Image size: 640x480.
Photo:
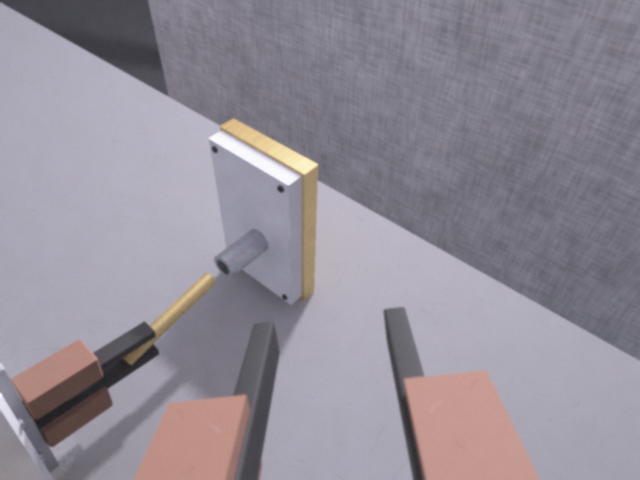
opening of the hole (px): x=223, y=267
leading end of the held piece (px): x=210, y=277
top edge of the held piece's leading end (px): x=205, y=272
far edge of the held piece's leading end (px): x=209, y=279
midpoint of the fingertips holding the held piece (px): x=152, y=337
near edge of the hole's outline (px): x=226, y=265
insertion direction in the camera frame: [0.64, -0.54, 0.54]
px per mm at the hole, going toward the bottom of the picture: 1.5
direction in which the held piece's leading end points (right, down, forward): [0.60, -0.64, 0.48]
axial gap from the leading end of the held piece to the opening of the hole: 11.2 mm
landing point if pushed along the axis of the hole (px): x=223, y=267
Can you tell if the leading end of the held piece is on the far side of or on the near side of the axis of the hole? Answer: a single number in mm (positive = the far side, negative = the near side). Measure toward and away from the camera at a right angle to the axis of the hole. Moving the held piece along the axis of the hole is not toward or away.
-0.7
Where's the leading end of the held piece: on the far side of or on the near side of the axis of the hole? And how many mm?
near side, 0.7 mm
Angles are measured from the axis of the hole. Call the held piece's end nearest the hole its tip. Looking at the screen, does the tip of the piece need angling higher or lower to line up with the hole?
Lower
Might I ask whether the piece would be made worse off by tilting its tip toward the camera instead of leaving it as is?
Yes
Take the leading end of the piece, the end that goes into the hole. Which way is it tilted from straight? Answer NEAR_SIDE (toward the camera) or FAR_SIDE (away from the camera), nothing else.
NEAR_SIDE
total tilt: 7°
